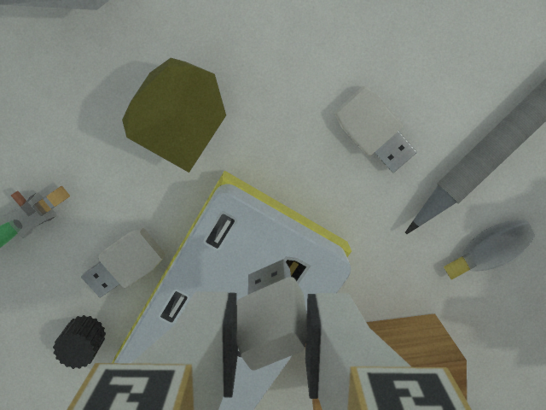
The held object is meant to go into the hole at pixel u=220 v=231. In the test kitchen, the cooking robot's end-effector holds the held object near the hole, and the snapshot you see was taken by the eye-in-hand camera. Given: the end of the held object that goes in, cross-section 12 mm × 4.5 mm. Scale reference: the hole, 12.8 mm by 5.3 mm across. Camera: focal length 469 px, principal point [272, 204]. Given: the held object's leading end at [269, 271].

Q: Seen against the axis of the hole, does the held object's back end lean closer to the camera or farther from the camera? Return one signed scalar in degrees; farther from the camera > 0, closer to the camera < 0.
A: 10

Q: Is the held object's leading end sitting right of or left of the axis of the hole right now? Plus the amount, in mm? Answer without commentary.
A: Right, 17 mm

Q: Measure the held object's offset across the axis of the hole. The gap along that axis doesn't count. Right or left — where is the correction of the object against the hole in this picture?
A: Left

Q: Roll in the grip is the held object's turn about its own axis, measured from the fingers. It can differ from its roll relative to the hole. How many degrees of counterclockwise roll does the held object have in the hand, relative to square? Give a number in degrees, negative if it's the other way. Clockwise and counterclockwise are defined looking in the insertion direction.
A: 28

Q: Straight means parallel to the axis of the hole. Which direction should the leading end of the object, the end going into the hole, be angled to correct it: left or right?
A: right

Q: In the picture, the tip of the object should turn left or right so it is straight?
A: right

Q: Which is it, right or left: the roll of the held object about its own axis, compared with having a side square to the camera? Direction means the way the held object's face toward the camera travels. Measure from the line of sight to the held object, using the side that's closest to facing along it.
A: Left

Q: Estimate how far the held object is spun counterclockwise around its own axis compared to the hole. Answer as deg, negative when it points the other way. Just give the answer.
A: -31

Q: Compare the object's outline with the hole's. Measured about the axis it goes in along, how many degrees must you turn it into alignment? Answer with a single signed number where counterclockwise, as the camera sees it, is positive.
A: +31 degrees
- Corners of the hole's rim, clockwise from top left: [222, 213], [235, 220], [217, 249], [205, 242]
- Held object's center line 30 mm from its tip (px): [272, 343]
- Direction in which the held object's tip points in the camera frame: [-0.03, -0.46, 0.89]
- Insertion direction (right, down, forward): [-0.02, -0.29, 0.96]
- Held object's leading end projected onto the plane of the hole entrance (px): [268, 236]
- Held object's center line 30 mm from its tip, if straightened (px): [270, 326]
